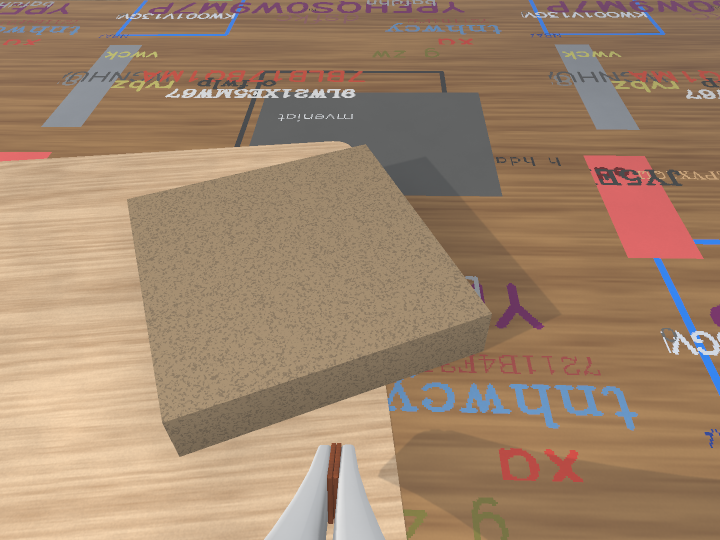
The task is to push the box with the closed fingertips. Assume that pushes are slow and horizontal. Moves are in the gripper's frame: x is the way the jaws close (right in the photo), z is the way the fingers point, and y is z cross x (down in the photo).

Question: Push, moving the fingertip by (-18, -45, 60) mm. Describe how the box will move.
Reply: It slides along with almost no turn.
